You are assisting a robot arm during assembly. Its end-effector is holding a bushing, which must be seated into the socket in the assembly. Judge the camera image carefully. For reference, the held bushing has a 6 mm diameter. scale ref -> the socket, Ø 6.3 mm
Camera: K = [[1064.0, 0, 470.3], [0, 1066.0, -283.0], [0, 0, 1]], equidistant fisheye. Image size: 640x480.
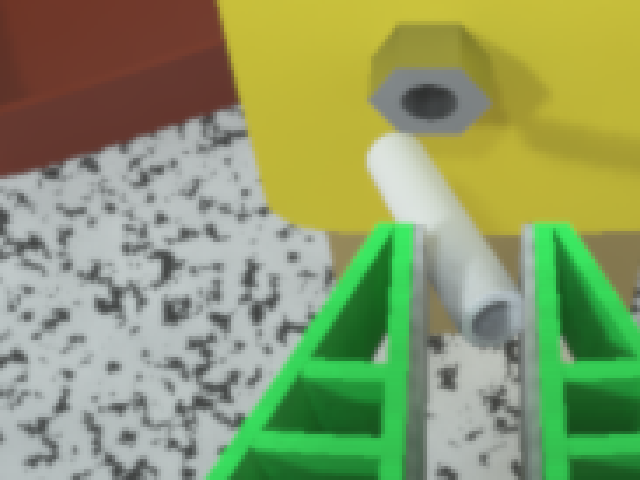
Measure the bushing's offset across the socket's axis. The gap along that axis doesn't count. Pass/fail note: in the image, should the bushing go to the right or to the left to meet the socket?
To the right

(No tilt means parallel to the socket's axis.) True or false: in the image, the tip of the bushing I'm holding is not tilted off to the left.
False

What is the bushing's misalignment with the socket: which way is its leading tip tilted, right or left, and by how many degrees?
Left, 18 degrees

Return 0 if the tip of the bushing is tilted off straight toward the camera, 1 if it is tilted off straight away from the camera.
1

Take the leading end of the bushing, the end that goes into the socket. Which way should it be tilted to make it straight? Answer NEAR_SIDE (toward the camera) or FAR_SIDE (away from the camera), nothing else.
NEAR_SIDE
